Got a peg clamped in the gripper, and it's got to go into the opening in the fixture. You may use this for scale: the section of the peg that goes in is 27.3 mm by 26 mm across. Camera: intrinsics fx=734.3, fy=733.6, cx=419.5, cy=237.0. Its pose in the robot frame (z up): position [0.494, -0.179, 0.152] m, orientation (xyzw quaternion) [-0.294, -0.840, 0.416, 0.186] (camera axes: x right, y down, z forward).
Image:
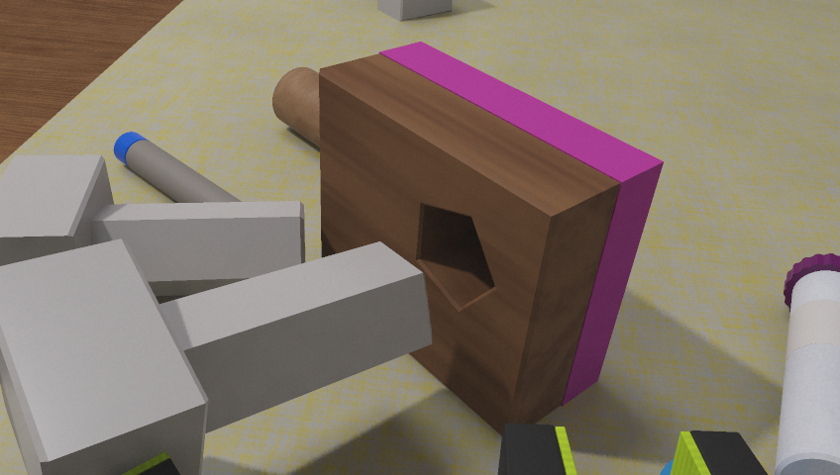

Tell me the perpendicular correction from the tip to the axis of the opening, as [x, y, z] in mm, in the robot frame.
[0.0, -0.1, 5.6]
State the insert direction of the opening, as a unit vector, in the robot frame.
[-1.00, 0.00, 0.00]
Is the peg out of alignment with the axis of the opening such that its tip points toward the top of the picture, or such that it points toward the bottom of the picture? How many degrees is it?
down, 7°
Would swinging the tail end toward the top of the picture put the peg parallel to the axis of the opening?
no
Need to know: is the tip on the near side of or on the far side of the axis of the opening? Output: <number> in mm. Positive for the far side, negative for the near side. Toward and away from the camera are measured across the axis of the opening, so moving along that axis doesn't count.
+4.1
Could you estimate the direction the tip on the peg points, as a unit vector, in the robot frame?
[-0.99, 0.08, -0.08]
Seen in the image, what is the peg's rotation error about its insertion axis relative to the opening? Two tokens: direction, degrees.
clockwise 12
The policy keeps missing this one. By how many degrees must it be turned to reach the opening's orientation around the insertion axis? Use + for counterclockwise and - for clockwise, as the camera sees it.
12°
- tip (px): (402, 297)
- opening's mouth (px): (451, 256)
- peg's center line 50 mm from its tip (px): (198, 367)
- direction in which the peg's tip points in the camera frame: [0.80, -0.23, 0.55]
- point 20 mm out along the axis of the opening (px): (387, 287)
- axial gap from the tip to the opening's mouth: 15.1 mm
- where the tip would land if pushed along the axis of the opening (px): (449, 274)
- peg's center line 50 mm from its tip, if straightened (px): (208, 394)
